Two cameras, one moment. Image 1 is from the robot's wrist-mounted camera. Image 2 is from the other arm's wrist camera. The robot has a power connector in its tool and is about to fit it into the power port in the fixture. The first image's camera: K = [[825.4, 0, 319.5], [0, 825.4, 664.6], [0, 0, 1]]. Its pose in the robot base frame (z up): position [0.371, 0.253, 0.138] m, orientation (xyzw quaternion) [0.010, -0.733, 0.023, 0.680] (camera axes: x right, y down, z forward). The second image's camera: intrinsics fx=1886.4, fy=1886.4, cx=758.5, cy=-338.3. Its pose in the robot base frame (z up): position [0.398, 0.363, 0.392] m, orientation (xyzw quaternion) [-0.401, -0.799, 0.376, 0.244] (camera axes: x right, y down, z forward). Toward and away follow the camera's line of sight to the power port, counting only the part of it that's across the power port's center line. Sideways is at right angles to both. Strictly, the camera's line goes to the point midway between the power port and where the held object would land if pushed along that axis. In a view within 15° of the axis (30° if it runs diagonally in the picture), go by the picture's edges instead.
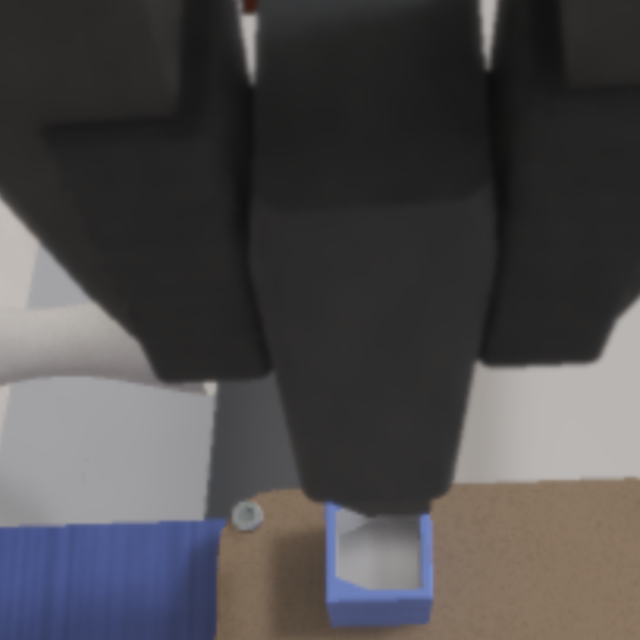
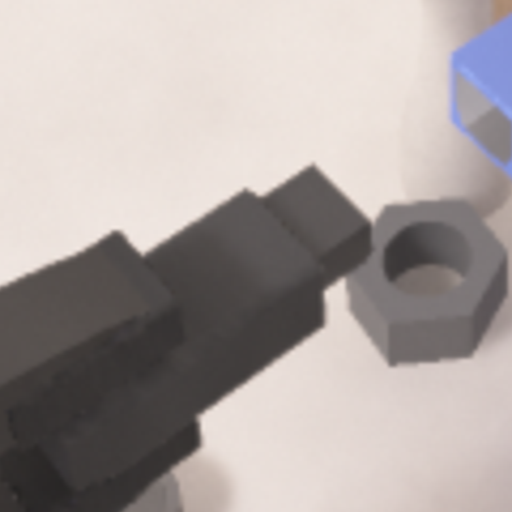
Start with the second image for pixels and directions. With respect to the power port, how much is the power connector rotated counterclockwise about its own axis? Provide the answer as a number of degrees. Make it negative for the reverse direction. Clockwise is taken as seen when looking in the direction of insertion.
0.0
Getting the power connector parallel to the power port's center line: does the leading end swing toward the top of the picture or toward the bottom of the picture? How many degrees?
Up, 0.1°
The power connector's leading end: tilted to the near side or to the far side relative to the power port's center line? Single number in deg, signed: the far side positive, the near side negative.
0.1
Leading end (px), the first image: (376, 461)
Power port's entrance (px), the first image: (378, 542)
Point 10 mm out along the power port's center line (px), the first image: (377, 518)
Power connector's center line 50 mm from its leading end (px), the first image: (369, 118)
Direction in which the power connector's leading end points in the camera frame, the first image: [0.08, 0.22, 0.97]
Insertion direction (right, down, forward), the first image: [0.08, 0.22, 0.97]
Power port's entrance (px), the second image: (483, 121)
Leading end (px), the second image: (344, 216)
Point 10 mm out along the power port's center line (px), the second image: (436, 153)
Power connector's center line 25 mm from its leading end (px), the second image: (206, 310)
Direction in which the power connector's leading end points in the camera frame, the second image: [0.69, -0.38, 0.61]
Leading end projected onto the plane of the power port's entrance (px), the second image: (483, 121)
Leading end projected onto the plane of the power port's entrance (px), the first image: (378, 542)
